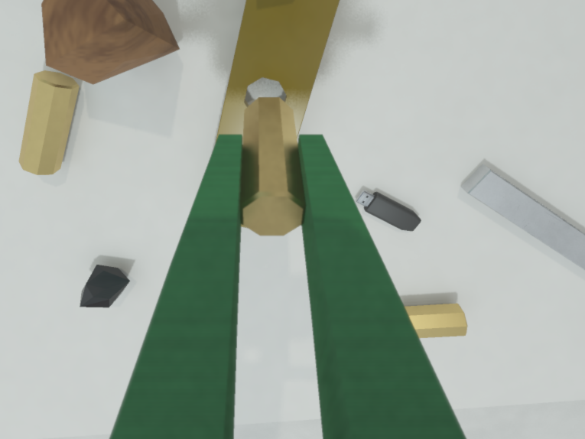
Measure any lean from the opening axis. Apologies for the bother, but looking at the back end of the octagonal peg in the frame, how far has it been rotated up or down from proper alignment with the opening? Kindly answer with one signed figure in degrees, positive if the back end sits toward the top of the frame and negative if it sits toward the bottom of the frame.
-17°
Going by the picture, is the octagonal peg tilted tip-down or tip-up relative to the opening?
tip-up
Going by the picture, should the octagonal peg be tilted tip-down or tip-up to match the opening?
tip-down
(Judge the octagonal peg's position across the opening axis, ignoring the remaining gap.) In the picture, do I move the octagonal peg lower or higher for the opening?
Move it lower in the picture.
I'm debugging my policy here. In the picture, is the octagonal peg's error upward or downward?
Upward
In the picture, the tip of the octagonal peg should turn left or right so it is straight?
right
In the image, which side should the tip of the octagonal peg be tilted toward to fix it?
Right
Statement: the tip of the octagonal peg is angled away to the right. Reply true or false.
false
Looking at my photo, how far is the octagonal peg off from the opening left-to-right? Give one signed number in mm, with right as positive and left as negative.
+1.8 mm
